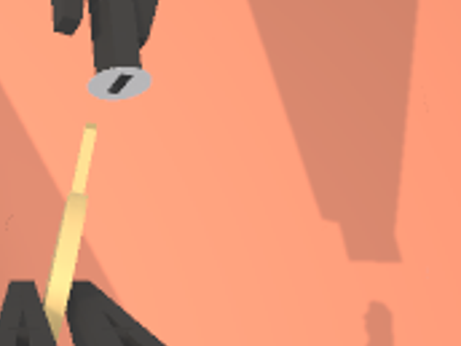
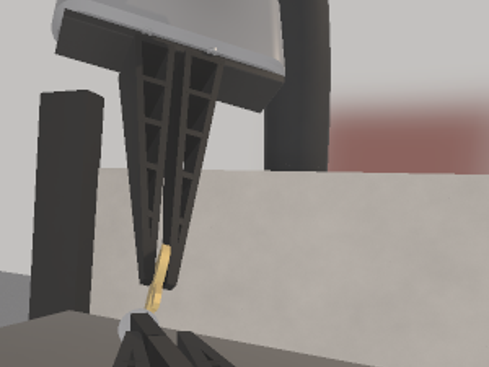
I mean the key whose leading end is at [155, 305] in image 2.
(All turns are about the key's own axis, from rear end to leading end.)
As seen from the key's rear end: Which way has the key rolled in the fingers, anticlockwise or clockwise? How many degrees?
0.6° clockwise

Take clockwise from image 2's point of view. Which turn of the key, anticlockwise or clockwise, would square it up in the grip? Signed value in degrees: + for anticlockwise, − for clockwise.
-0.6

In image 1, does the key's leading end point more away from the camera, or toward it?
away
